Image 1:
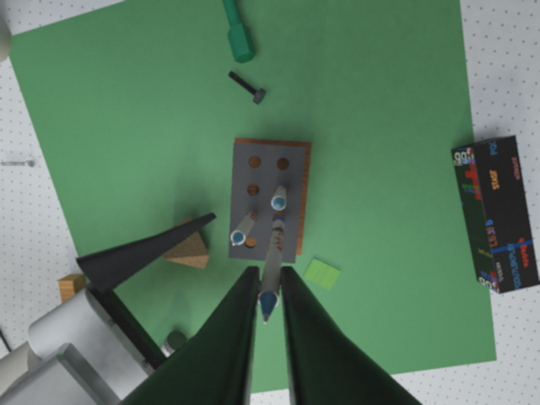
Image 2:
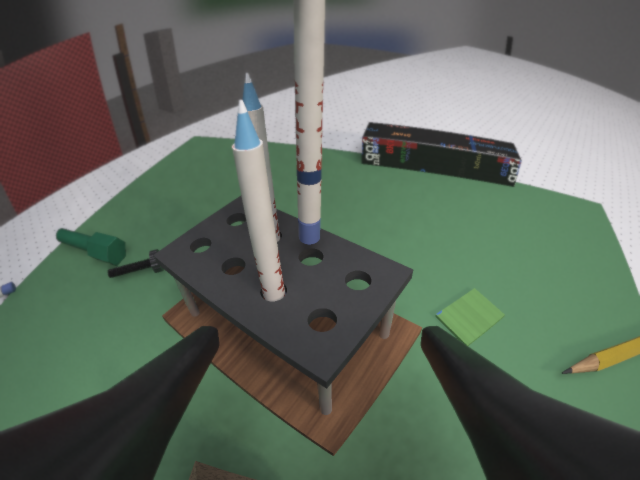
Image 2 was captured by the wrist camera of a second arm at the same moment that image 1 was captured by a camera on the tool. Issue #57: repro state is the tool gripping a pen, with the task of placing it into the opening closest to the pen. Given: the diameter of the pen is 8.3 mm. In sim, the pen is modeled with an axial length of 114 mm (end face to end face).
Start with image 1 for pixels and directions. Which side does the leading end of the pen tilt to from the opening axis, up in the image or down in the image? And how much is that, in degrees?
Up, 4°
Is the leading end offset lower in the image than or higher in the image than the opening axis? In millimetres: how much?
Higher, 0.6 mm
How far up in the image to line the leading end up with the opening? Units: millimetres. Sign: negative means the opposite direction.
-0.6
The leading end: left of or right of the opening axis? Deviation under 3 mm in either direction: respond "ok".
ok
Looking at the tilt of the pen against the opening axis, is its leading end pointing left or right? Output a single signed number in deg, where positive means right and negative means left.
1
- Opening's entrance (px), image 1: (278,218)
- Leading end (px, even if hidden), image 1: (279,220)
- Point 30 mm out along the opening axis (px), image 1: (277,228)
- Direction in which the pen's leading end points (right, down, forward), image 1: [0.08, -0.22, 0.97]
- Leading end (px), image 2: (309,238)
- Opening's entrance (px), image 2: (311,256)
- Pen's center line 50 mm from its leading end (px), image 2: (308,118)
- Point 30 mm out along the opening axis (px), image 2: (306,194)
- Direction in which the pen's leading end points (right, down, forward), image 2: [-0.02, 0.72, 0.69]
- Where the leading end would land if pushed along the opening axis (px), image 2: (310,255)
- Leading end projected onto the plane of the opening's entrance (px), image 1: (279,218)
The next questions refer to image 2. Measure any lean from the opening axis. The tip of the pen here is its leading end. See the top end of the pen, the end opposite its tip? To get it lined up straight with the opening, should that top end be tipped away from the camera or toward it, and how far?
Away from the camera, 3 degrees.
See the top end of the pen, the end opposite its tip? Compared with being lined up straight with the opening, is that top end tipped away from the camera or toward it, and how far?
Toward the camera, 3 degrees.
